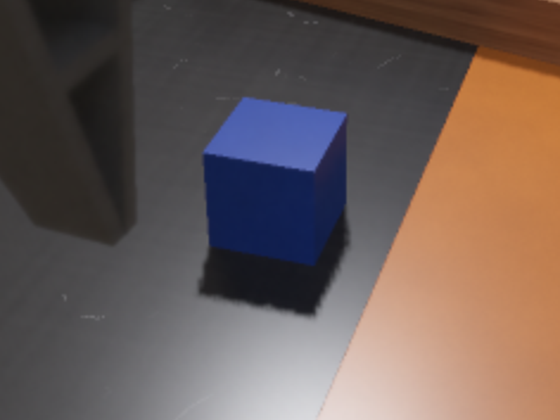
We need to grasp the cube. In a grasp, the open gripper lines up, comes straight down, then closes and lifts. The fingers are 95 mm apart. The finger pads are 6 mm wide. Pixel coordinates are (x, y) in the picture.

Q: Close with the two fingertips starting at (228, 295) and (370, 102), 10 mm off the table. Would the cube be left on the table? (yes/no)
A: no
